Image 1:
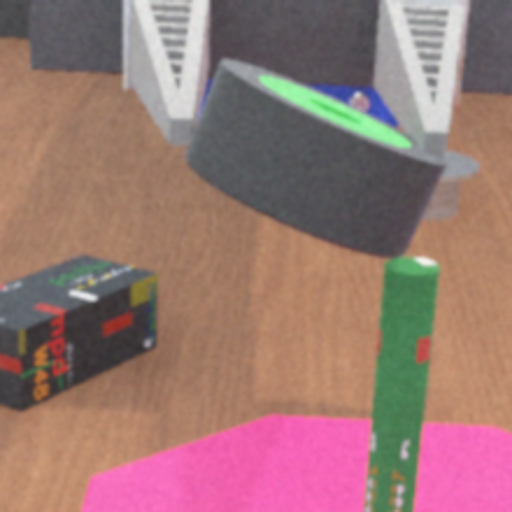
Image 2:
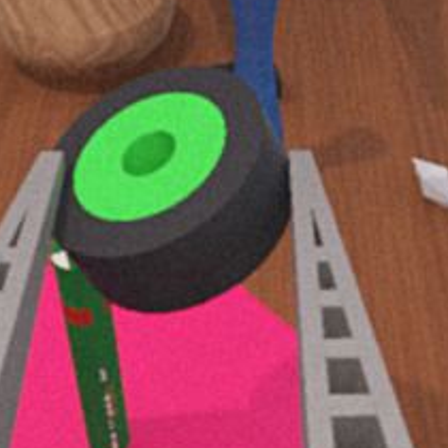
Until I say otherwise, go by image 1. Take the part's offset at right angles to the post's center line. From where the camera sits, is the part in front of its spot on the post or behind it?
in front
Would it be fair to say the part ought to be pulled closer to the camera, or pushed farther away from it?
pushed
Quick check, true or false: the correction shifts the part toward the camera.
False
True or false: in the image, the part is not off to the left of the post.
False
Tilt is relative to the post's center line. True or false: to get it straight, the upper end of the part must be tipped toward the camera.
True
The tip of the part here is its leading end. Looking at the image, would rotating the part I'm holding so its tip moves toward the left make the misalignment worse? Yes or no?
Yes
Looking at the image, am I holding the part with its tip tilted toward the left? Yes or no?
Yes
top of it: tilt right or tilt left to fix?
left
